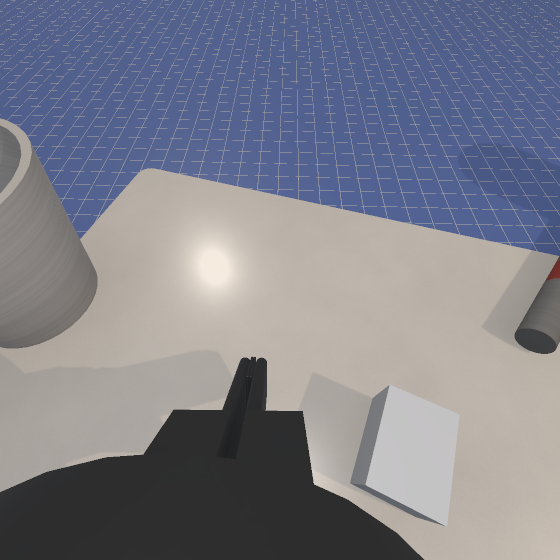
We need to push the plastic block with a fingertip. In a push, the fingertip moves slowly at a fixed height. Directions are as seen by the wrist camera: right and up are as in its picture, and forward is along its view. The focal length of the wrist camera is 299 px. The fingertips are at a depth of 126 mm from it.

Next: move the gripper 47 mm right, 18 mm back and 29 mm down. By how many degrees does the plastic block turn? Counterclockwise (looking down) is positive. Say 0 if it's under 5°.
31

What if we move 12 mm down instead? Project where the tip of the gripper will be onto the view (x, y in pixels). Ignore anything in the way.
[253, 406]

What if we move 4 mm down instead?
[253, 388]

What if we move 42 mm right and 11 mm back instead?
[359, 387]
